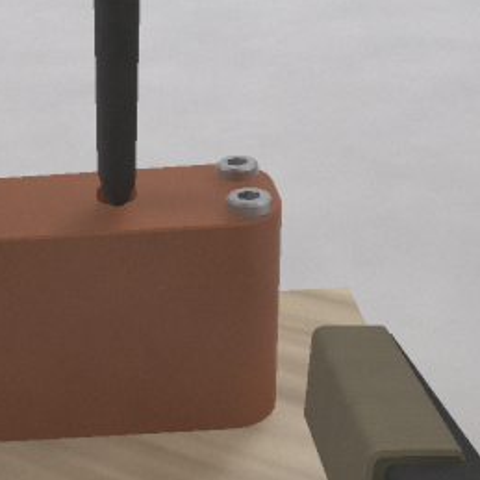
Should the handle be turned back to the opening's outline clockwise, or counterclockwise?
clockwise
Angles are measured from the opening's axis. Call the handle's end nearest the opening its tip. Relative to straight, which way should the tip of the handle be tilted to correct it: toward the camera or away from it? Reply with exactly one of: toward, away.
toward
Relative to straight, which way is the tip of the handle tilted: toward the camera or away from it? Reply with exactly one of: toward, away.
away
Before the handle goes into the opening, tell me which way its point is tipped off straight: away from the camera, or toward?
Away
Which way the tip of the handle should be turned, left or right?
It should be turned to the right.
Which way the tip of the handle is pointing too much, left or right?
It points too much to the left.
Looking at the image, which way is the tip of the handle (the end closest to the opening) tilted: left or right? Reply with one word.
left
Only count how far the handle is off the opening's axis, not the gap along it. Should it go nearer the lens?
No
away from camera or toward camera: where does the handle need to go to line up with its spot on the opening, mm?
away from camera, 3.5 mm
